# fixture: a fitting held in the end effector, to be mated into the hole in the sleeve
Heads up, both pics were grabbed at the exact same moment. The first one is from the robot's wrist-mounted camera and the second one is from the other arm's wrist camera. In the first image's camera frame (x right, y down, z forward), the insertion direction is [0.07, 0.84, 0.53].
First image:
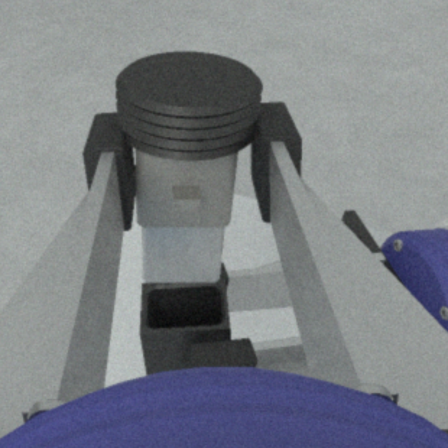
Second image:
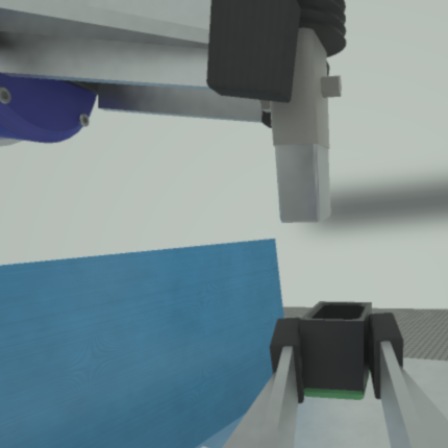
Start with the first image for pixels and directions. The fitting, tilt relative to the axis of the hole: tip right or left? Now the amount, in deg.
Left, 6°

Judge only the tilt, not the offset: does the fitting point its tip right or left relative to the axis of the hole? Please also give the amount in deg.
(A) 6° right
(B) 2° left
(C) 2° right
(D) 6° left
D

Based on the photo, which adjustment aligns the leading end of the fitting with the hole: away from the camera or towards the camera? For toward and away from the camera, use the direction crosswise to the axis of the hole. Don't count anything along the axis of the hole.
Away

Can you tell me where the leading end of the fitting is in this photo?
[180, 265]

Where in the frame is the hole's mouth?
[184, 304]

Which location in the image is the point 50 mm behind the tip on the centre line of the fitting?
[186, 139]

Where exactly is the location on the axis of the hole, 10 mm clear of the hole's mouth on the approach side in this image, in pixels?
[182, 286]

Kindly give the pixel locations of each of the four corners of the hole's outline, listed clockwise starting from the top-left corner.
[147, 287], [219, 283], [223, 323], [146, 327]

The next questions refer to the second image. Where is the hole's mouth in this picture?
[338, 310]

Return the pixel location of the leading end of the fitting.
[307, 219]

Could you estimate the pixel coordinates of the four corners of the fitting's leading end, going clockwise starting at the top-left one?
[280, 222], [297, 216], [330, 216], [318, 222]

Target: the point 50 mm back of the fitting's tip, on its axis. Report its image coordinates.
[298, 61]

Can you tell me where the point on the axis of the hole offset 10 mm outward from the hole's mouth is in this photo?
[338, 283]

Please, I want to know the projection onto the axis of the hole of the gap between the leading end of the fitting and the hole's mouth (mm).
33.6 mm

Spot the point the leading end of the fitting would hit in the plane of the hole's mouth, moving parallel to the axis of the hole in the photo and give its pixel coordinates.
[310, 309]

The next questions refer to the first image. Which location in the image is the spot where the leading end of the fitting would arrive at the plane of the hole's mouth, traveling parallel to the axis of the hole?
[186, 331]

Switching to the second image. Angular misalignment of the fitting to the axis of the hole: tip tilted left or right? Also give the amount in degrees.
Right, 1°

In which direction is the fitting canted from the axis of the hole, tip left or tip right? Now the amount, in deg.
Right, 1°
